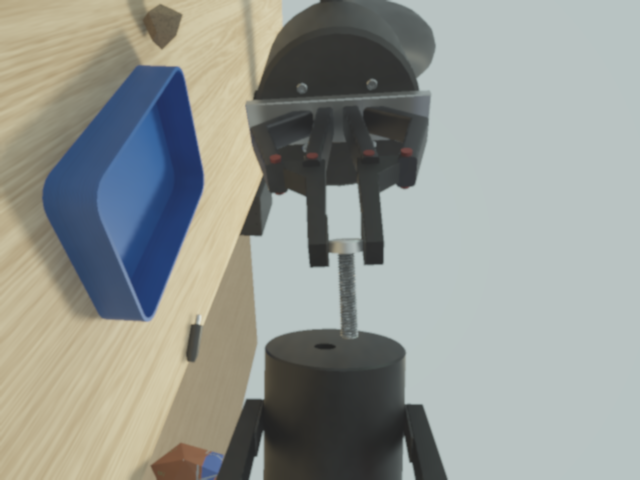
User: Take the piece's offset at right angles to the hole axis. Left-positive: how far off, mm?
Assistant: -8.1 mm

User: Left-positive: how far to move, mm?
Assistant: 8.1 mm

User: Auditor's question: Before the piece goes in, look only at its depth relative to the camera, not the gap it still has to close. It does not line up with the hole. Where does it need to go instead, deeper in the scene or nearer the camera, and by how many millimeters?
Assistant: Deeper in the scene, 2.6 mm

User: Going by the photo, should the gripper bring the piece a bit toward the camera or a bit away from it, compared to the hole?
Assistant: A bit away from the camera, 2.6 mm.

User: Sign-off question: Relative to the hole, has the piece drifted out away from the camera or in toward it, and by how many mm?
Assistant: In toward the camera, 2.6 mm

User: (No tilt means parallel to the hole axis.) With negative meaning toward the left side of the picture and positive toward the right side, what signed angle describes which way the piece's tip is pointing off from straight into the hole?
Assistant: +4°
